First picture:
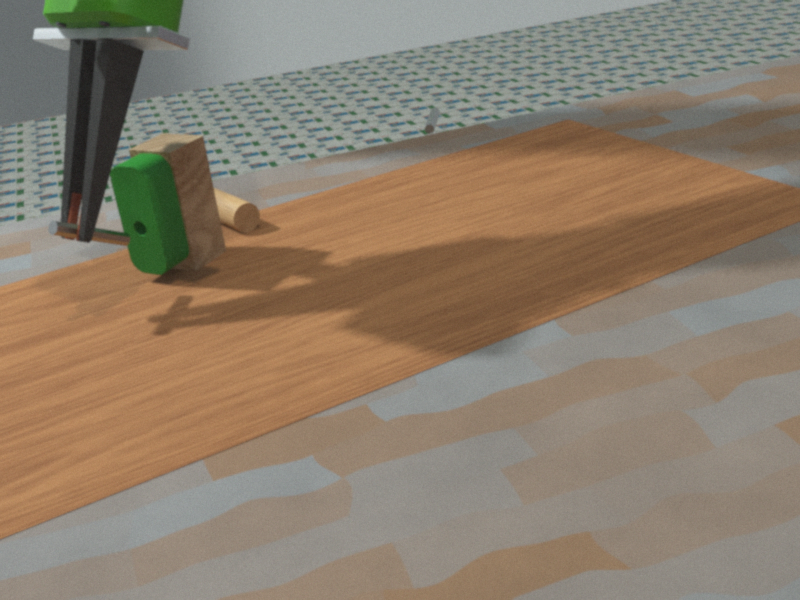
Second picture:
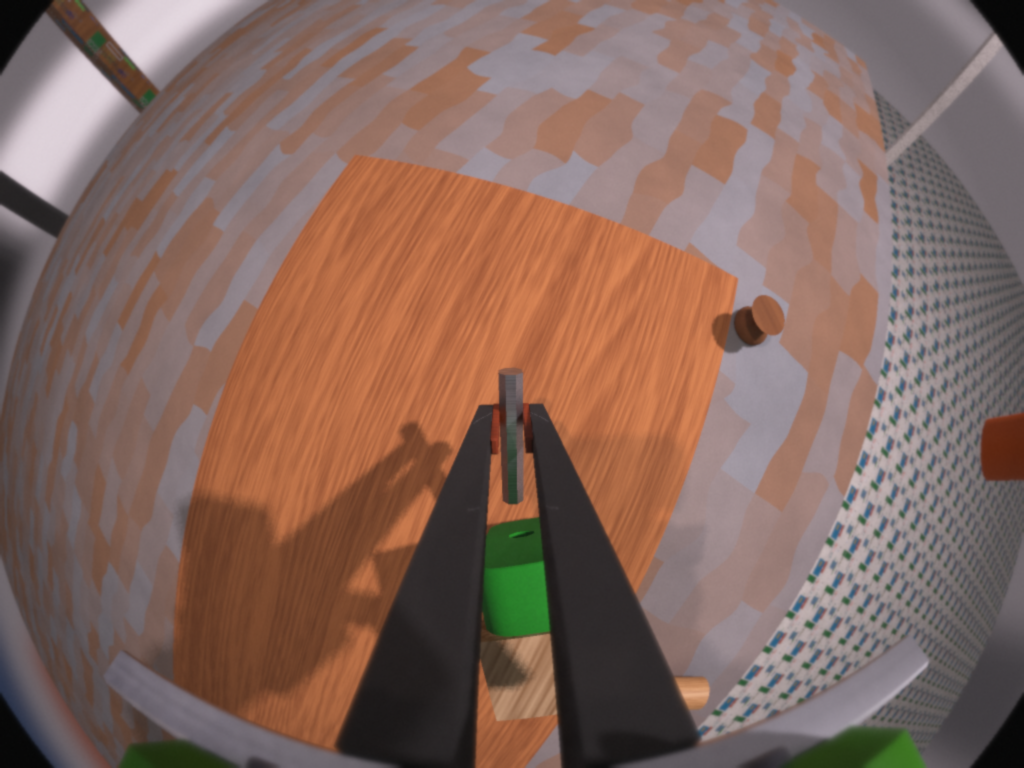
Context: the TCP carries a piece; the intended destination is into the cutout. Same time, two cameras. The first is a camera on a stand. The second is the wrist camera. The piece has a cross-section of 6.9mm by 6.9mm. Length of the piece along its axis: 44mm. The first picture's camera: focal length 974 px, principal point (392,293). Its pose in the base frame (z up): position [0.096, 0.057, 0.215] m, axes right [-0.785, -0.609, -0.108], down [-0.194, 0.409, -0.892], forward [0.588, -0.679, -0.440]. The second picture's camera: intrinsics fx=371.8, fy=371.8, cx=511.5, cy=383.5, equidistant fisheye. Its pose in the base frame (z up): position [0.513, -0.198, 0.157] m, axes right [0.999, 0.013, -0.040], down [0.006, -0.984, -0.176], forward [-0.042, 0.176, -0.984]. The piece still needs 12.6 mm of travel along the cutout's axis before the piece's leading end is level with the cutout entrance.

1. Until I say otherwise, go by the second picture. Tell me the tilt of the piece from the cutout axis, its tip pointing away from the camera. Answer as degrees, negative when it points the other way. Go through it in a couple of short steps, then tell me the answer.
If it were straight, the piece would be seen about 83° from end-on
It's seen about 53° from end-on
Its back end leans 83 - 53 = 30° toward the camera, so its tip points away from the camera
Answer: 30

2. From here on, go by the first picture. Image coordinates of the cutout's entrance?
(140,228)

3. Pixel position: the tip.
(125,239)

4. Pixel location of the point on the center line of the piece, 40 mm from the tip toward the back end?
(60,228)

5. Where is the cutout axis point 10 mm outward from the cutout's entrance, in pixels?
(127,235)

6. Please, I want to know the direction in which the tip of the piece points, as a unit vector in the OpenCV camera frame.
[0.58, 0.08, 0.81]

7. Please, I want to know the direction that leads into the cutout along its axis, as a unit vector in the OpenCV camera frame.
[0.46, -0.44, 0.77]

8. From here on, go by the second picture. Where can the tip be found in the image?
(512,498)

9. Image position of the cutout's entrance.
(521,534)

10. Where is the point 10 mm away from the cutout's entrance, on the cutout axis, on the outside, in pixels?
(516,505)

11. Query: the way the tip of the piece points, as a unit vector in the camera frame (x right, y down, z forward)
[0.02, 0.94, 0.33]

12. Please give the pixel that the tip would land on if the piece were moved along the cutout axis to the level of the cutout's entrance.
(519,534)

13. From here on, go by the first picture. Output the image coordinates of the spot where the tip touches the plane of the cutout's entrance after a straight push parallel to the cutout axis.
(141,230)
